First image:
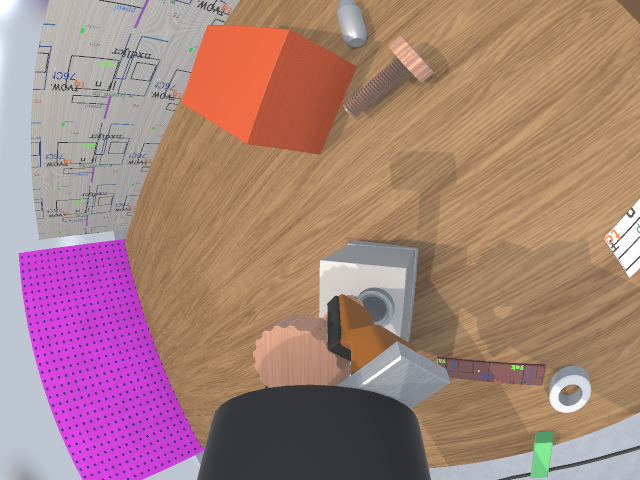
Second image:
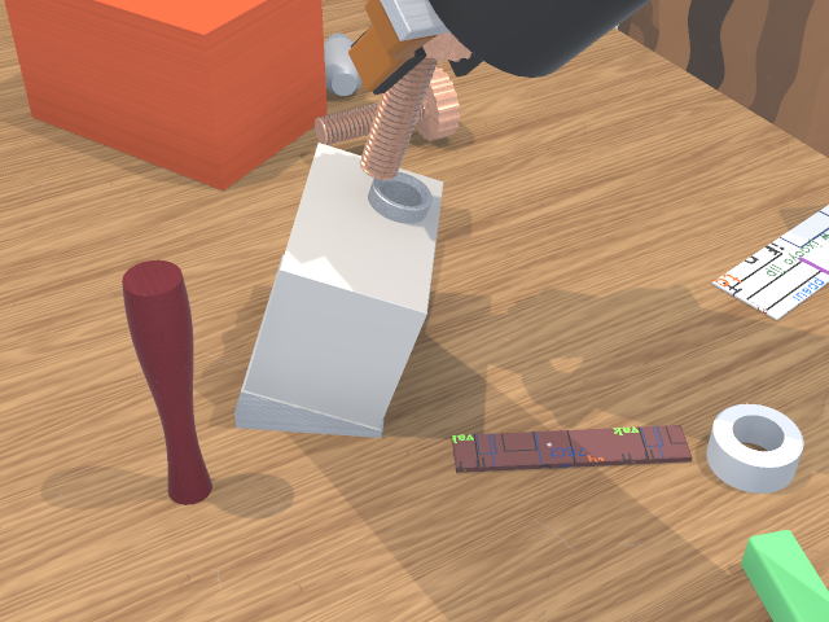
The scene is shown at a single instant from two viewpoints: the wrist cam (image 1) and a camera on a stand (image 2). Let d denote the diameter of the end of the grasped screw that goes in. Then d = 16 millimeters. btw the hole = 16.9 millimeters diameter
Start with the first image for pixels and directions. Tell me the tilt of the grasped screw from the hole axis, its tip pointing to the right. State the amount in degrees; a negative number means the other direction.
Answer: 0

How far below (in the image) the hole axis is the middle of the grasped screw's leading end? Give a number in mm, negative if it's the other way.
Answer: -2.5

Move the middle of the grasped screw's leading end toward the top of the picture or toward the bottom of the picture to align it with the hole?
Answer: Down

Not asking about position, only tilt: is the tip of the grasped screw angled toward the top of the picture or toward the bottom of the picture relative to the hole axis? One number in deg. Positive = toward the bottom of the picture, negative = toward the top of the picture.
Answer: 0
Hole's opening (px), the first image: [372, 310]
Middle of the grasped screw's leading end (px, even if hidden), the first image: [351, 307]
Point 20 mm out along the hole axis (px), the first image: [363, 323]
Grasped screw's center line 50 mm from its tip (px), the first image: [318, 344]
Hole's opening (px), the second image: [402, 189]
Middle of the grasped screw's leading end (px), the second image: [378, 168]
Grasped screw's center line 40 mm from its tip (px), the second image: [408, 82]
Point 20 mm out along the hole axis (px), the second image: [418, 148]
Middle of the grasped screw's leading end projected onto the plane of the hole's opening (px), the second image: [375, 177]
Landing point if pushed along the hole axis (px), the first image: [353, 304]

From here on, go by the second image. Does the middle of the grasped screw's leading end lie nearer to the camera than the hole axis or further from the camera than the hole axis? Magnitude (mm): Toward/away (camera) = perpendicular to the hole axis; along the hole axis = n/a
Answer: Further, 1.4 mm

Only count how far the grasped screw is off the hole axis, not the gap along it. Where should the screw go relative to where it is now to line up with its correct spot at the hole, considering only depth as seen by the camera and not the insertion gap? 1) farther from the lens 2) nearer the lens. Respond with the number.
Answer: 2

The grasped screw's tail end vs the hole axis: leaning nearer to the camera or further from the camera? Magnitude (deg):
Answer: 0°

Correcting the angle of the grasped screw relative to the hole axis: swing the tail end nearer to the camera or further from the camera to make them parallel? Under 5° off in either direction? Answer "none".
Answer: none
